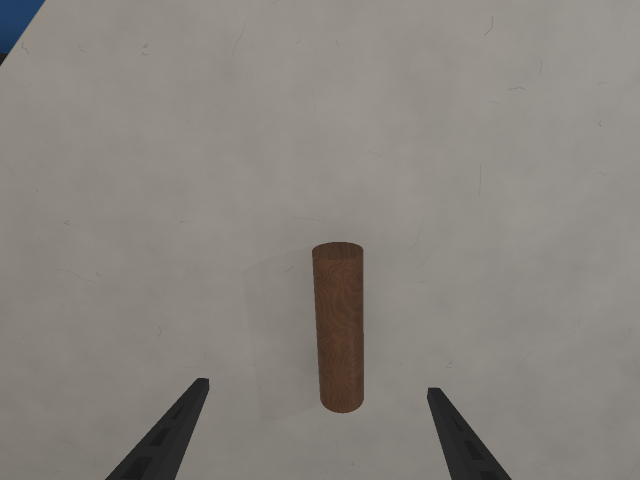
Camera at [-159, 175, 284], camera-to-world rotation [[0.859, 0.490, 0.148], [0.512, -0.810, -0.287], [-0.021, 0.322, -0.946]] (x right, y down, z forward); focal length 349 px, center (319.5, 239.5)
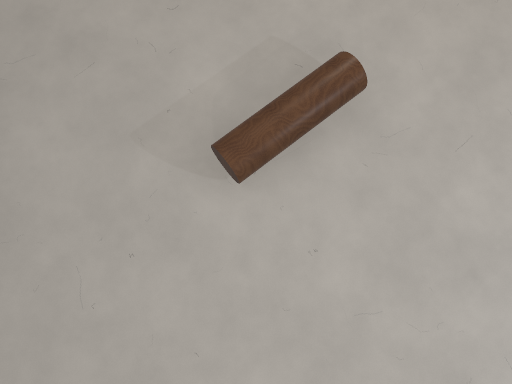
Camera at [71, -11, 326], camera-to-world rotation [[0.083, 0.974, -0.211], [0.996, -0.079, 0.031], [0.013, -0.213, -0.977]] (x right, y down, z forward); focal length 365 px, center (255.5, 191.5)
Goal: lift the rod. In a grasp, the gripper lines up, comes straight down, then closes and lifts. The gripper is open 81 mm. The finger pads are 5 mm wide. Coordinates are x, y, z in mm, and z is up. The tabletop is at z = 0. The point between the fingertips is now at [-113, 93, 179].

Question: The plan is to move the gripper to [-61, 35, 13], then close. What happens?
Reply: It's held firmly, and lifts cleanly.

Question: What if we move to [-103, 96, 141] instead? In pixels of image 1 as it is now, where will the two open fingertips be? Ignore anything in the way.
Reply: [256, 332] and [426, 339]

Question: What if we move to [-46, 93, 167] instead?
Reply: [359, 430] and [547, 438]

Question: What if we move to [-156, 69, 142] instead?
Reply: [130, 324] and [300, 331]
